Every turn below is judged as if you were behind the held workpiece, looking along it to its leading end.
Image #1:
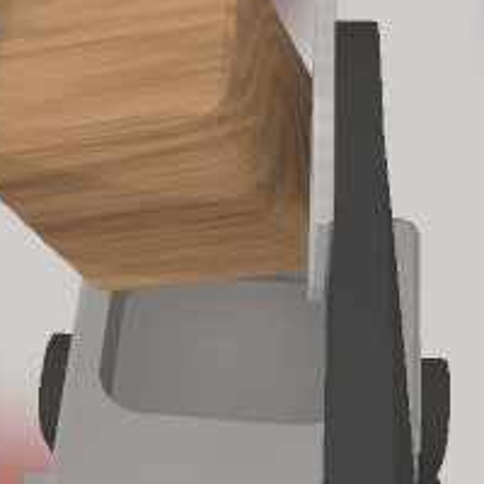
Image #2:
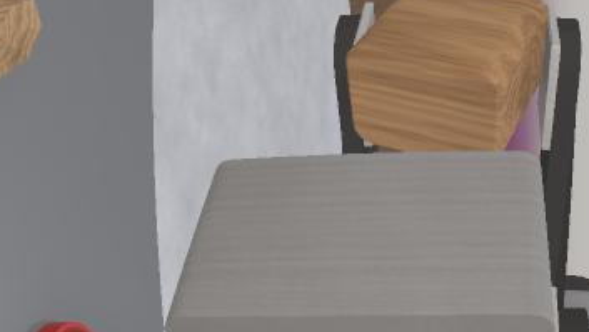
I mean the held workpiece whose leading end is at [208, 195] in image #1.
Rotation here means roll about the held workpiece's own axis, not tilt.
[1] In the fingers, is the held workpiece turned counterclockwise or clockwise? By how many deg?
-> 0 degrees
